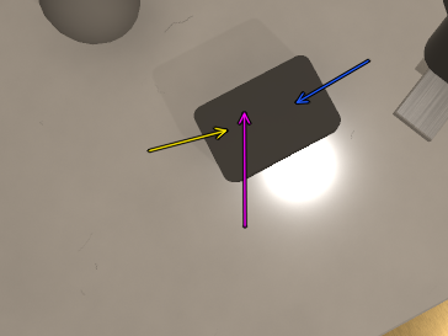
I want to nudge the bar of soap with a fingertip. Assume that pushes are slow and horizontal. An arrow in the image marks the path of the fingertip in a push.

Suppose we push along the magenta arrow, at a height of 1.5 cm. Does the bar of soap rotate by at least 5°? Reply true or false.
true
